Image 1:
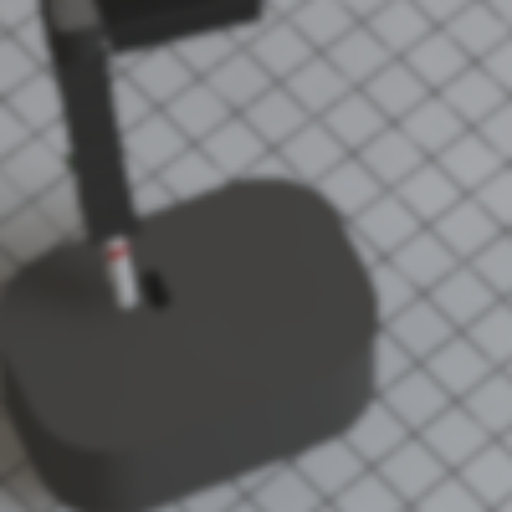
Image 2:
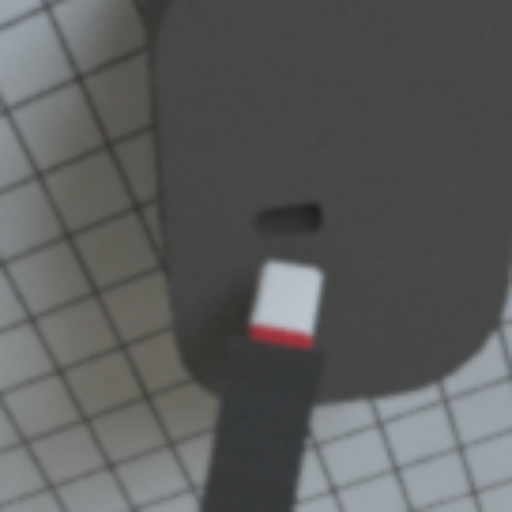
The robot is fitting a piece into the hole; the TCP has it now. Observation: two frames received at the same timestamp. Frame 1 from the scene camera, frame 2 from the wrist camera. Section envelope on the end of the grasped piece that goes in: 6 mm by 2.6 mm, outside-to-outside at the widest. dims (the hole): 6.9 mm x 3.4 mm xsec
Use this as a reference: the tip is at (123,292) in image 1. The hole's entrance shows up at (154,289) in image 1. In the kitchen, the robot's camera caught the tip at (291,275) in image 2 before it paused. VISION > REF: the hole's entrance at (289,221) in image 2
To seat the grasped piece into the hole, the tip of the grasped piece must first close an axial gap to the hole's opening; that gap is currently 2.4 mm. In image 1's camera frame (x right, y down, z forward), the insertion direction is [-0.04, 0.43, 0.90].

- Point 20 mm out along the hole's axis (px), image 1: (151,216)
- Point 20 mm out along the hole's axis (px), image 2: (315,344)
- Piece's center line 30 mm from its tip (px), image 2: (252,477)
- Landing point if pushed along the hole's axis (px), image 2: (288,262)
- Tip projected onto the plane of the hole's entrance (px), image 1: (124,300)
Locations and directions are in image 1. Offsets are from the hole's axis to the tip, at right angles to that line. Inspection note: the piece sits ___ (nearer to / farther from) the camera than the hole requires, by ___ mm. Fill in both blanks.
Nearer to, 1.6 mm
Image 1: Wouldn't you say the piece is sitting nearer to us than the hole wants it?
Yes
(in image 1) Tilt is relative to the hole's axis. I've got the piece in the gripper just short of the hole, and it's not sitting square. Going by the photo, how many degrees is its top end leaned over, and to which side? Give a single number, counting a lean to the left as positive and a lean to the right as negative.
5.5°
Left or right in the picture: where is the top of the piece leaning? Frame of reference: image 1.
Left
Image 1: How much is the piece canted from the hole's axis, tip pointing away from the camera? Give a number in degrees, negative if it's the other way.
-12.5
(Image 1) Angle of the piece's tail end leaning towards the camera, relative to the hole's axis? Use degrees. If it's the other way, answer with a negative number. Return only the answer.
-12.5
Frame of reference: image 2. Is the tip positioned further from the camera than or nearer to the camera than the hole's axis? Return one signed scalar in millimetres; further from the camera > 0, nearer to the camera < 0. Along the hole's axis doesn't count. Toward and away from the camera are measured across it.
4.7
